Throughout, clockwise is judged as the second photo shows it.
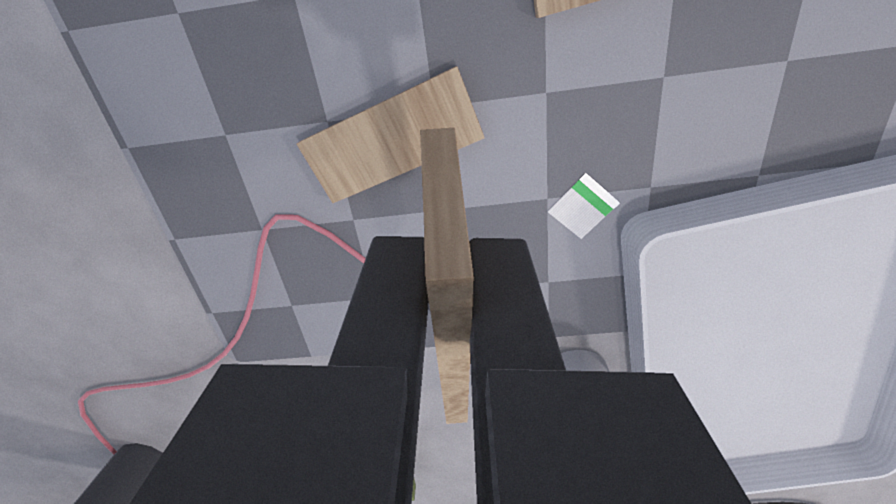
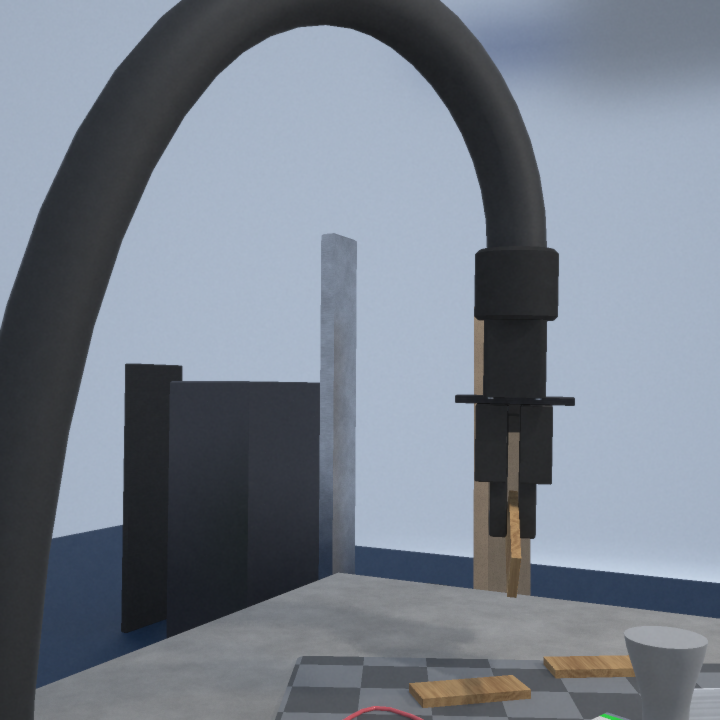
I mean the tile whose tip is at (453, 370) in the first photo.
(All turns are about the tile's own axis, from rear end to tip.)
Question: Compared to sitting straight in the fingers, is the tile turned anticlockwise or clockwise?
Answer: Clockwise
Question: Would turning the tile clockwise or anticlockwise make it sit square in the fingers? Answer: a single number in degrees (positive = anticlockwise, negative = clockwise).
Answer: 4.8
